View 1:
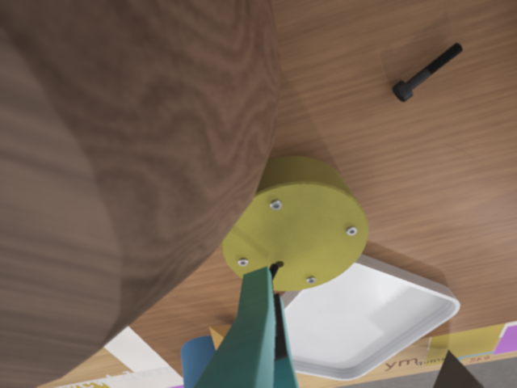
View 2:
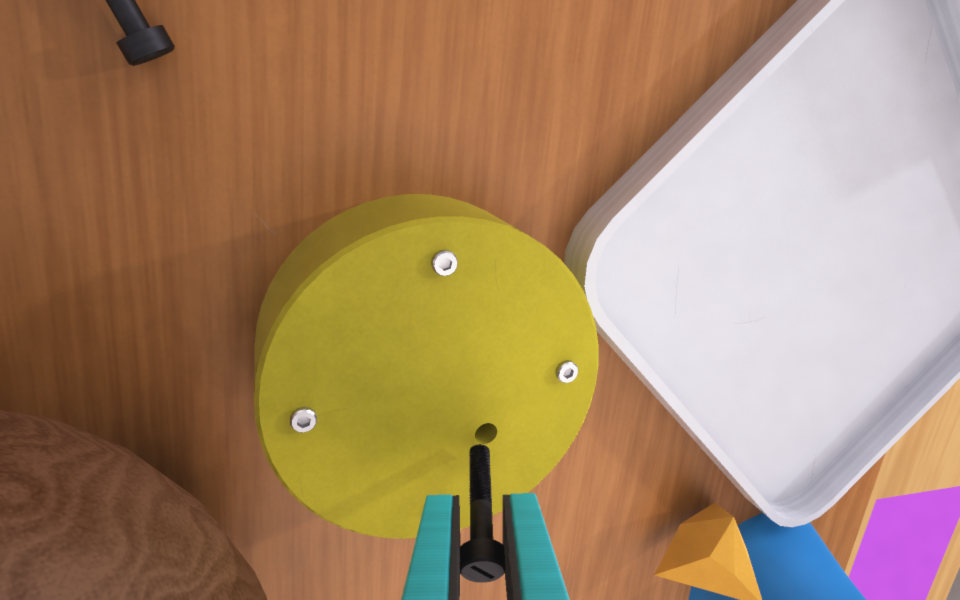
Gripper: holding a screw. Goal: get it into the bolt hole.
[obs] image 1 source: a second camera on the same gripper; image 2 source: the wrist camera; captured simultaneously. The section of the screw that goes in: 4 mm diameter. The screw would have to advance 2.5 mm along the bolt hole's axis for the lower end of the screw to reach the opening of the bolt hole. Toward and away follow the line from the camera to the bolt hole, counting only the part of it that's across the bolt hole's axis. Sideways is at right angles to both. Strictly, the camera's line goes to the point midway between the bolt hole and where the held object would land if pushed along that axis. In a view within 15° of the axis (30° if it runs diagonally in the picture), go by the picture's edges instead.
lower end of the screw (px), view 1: (274, 266)
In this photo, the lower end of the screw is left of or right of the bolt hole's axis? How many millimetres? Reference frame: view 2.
left, 2.8 mm
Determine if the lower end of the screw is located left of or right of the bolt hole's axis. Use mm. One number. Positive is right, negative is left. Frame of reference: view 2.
-2.8
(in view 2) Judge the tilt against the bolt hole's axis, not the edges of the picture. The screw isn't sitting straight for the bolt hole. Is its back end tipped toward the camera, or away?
Away
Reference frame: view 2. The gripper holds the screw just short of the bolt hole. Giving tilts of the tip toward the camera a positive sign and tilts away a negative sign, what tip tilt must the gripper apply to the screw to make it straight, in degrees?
-10°
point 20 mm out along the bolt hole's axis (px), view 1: (284, 302)
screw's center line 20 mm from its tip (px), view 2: (482, 549)
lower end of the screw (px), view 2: (479, 450)
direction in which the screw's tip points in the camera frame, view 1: [0.35, -0.38, 0.85]
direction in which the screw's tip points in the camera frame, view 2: [-0.02, -0.63, 0.78]
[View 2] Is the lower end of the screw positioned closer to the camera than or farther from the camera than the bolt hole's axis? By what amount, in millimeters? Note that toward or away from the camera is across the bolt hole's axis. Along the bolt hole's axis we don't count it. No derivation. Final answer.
farther, 0.5 mm
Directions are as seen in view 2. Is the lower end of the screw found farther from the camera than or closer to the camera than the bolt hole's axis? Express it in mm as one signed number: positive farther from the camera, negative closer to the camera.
0.5
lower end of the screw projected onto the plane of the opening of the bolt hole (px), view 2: (475, 443)
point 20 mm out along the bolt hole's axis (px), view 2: (526, 496)
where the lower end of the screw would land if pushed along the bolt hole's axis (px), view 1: (274, 262)
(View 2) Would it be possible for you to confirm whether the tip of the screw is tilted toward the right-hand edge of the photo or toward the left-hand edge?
It is tilted toward the right-hand edge.
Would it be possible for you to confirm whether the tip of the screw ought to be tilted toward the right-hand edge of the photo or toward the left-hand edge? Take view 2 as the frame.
It ought to be tilted toward the left-hand edge.
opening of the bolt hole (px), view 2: (486, 433)
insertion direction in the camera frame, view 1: [-0.06, -0.55, 0.83]
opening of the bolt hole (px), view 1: (279, 264)
